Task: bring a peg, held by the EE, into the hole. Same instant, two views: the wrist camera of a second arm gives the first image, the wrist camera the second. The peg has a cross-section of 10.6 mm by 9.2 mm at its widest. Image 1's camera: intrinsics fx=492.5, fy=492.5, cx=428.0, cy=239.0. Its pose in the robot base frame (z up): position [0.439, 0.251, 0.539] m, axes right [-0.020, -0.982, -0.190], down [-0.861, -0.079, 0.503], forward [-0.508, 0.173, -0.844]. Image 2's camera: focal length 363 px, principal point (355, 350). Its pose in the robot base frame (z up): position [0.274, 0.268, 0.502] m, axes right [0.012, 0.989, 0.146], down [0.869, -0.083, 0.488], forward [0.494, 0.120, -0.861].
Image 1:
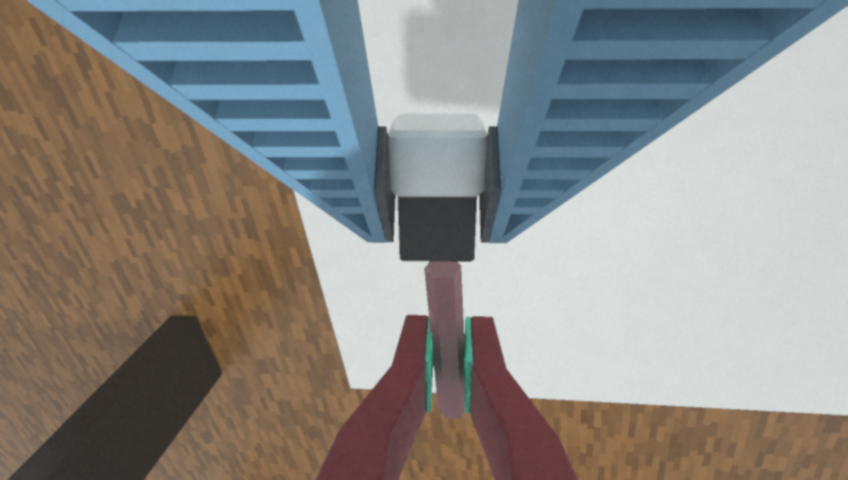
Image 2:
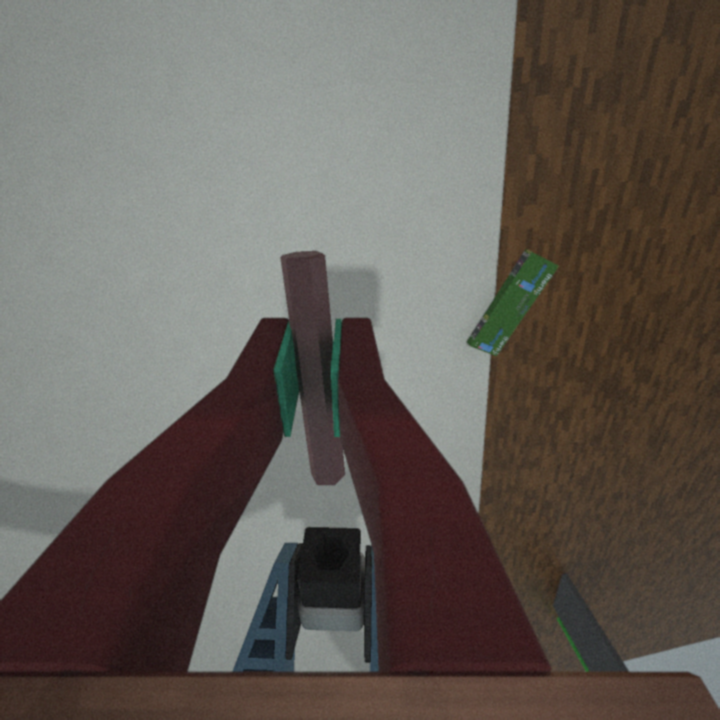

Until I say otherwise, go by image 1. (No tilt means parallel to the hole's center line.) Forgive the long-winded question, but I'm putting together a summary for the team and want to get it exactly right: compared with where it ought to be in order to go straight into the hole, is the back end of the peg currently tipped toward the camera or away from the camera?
Away
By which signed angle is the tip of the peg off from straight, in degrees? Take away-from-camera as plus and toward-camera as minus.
-10.1°
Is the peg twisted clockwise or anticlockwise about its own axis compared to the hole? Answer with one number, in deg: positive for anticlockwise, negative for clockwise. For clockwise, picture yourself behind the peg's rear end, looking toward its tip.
-3.8
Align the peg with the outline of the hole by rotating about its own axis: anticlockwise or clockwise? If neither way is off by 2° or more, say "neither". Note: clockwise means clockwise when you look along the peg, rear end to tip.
anticlockwise
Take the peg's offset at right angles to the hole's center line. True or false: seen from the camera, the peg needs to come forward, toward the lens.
True
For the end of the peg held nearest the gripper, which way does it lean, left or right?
right
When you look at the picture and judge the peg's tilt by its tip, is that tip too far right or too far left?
The tip is too far left.
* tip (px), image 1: (442, 265)
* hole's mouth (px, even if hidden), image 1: (437, 246)
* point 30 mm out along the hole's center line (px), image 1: (436, 347)
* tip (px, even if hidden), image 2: (328, 475)
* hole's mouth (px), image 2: (330, 552)
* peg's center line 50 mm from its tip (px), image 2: (310, 319)
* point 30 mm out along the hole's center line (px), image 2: (326, 489)
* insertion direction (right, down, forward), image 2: [0.00, 0.82, 0.57]
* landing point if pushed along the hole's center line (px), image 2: (330, 502)
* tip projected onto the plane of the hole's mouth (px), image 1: (443, 220)
